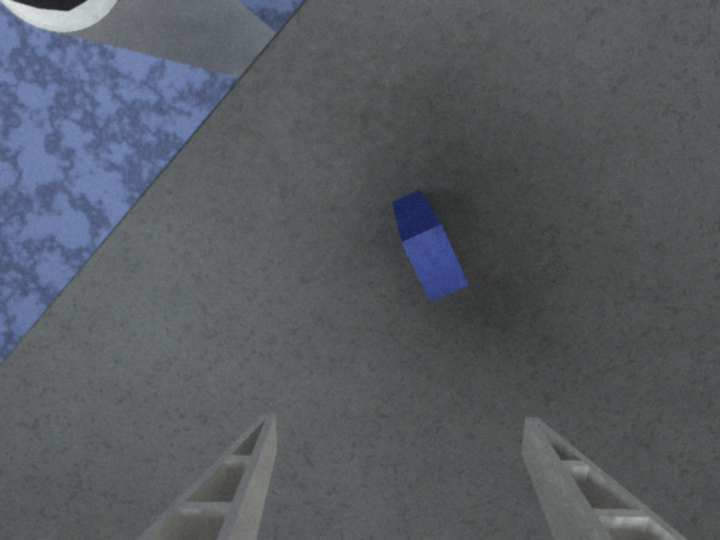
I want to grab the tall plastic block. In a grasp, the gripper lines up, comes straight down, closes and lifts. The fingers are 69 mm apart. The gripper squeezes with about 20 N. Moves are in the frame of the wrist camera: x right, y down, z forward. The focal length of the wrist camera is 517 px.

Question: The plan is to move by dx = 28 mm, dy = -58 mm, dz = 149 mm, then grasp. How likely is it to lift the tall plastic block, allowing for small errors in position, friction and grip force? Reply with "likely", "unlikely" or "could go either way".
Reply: likely

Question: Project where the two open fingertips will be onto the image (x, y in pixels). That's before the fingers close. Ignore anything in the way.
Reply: (367, 248) and (488, 249)

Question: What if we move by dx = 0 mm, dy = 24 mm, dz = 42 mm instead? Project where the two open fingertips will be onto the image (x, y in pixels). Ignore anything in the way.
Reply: (295, 461) and (486, 464)

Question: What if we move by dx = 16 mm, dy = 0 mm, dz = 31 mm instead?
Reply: (338, 403) and (542, 406)

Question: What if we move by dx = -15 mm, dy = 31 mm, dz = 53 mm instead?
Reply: (258, 469) and (439, 472)

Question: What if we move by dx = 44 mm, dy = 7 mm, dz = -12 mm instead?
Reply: (440, 473) and (711, 477)

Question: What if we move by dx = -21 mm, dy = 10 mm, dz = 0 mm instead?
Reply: (201, 468) and (448, 472)

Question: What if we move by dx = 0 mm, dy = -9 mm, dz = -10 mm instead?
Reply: (270, 409) and (535, 412)
